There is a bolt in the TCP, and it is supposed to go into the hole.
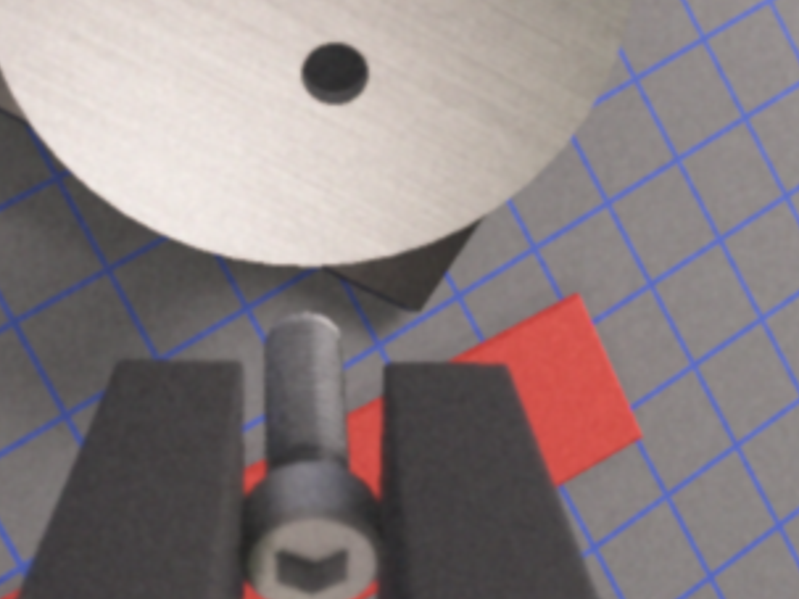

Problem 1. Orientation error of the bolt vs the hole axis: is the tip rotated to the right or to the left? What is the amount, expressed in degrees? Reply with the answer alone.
Left, 1 degree

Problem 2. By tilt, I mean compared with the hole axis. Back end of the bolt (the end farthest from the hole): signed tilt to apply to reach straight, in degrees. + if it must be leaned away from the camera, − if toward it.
-7°

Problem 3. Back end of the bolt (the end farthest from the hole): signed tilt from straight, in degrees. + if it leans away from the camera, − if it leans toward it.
7°

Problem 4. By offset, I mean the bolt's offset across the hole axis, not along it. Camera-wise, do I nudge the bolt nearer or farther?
nearer

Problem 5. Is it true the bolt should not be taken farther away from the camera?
Yes

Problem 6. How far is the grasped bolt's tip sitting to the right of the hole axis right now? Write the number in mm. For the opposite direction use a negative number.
-3.4
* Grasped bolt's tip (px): (302, 341)
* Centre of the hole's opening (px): (335, 74)
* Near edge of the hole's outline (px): (334, 41)
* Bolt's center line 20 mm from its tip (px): (310, 535)
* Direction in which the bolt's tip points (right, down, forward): [-0.07, -0.52, 0.85]
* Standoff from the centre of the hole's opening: 45.3 mm
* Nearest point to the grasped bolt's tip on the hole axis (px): (346, 295)
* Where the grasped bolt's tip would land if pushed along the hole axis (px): (303, 110)
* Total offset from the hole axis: 5.2 mm
